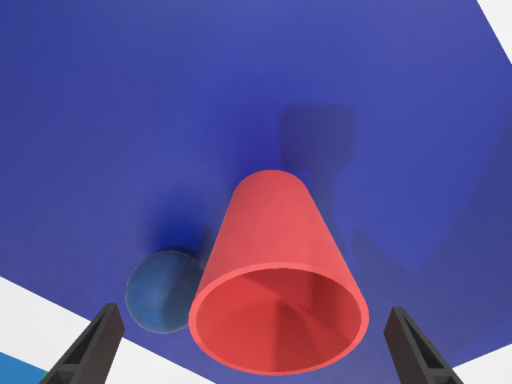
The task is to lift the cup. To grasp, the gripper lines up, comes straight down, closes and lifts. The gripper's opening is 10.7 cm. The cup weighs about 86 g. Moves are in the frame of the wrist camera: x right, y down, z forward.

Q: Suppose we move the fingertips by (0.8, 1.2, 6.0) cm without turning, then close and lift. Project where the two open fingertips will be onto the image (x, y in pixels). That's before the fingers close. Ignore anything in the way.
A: (178, 296) and (359, 298)

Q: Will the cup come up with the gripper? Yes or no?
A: Yes

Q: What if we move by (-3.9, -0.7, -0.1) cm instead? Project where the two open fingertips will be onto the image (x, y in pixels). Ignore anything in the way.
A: (21, 299) and (289, 303)

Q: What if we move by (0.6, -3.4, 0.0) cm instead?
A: (136, 232) and (403, 236)

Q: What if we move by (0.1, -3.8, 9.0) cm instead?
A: (178, 209) and (333, 211)

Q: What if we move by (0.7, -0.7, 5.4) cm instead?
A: (173, 268) and (360, 270)
